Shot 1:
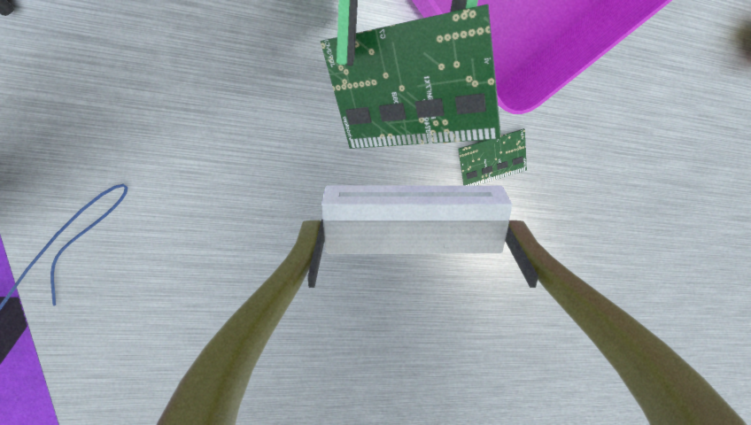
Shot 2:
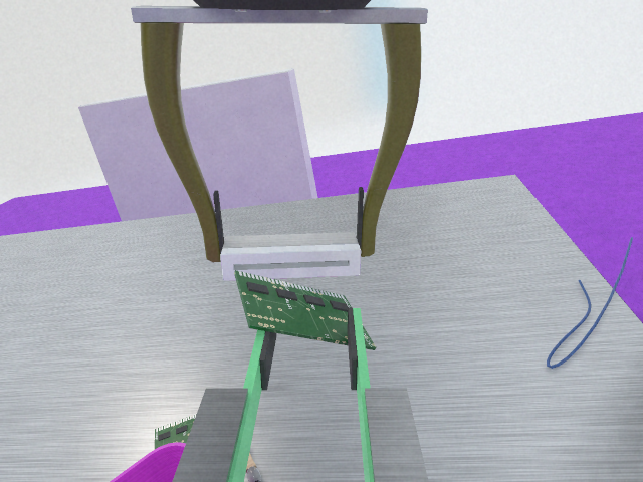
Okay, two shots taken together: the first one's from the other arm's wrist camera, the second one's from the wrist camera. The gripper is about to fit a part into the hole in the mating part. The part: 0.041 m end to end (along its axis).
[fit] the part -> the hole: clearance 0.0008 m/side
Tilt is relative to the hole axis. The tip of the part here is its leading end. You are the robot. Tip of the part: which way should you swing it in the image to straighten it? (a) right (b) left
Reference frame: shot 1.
b

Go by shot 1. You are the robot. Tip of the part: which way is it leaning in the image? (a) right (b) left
a

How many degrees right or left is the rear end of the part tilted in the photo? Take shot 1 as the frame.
14° left.

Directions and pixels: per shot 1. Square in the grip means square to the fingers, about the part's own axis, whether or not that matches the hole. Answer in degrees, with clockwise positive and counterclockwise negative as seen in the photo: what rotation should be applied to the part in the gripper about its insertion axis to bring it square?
-26°

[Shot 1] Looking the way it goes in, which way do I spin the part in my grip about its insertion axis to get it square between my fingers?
Counterclockwise

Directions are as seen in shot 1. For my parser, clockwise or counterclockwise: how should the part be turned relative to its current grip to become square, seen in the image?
counterclockwise

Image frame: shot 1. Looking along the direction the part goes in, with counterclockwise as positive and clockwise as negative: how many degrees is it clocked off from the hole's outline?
-25°

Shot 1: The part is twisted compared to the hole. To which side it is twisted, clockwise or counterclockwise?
Clockwise

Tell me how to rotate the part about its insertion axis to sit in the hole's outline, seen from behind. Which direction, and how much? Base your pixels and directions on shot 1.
Counterclockwise, 25 degrees

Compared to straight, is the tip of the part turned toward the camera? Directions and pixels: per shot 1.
Yes

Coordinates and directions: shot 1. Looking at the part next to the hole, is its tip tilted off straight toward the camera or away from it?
Its tip is tilted off toward the camera.
